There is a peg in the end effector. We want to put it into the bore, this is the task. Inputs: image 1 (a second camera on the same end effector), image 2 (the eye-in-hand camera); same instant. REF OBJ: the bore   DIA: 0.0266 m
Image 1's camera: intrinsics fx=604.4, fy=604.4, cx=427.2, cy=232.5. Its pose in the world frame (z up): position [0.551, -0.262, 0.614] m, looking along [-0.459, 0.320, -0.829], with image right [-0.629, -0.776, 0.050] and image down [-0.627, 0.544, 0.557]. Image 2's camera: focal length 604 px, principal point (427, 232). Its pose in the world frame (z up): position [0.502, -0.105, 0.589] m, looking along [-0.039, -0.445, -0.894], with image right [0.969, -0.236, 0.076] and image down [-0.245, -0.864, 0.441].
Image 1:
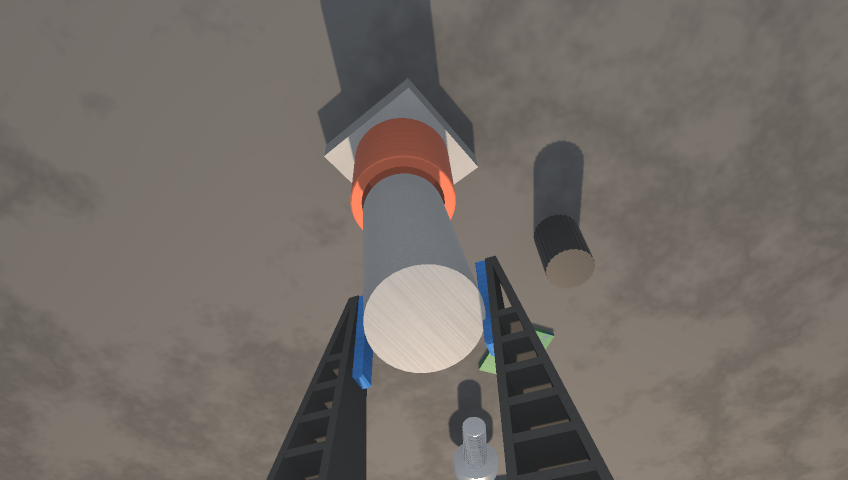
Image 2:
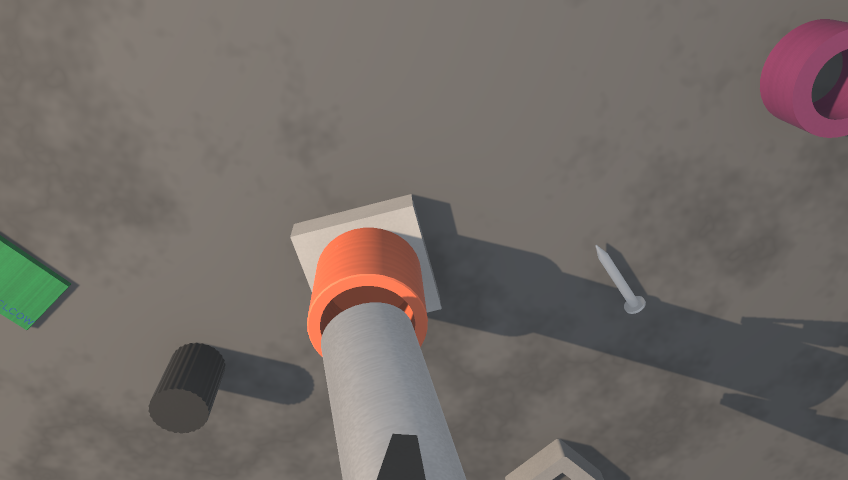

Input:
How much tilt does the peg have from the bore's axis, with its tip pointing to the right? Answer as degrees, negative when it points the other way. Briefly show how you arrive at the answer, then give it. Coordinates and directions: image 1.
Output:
Tip at (403, 212)
50 mm back along its center line: (417, 281)
If it were straight, that would be at (407, 321)
The difference has a component of 11.2 px to the right
At about 4.19 px/mm, that's 11.2 / 4.19 = 2.7 mm
Its back end leans asin(2.7 / 50) = 3° that way, so its tip points to the left
So: -3
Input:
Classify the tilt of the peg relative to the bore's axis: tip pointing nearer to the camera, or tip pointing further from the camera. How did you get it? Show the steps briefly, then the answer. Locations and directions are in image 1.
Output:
Tip at (403, 212)
50 mm back along its center line: (417, 281)
If it were straight, that would be at (407, 321)
The difference has a component of 36.3 px nearer to the camera
At about 3.21 px/mm, that's 36.3 / 3.21 = 11.3 mm
Its back end leans asin(11.3 / 50) = 13° that way, so its tip points further from the camera
So: Further
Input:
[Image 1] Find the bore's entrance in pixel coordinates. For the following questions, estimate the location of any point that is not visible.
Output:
(403, 203)
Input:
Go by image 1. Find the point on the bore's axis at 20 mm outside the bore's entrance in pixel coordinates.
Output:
(404, 239)
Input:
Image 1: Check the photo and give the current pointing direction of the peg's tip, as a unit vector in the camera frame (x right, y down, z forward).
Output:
[-0.10, -0.35, 0.93]
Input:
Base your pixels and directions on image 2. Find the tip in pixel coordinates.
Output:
(367, 338)
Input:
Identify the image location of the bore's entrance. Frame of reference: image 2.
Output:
(367, 326)
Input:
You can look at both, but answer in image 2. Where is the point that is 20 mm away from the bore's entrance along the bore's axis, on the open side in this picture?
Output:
(366, 373)
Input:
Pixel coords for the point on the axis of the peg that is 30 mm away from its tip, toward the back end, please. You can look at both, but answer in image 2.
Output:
(390, 427)
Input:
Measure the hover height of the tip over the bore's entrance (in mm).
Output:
5.5 mm
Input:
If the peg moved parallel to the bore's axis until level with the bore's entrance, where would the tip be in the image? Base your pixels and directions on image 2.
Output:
(367, 326)
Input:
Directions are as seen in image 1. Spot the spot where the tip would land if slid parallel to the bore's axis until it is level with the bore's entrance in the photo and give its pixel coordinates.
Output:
(403, 203)
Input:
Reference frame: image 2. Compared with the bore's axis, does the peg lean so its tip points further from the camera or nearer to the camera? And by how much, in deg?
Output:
Nearer, 8 deg
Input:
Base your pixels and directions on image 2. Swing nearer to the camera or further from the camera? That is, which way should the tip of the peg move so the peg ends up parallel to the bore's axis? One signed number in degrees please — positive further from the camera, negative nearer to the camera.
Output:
8
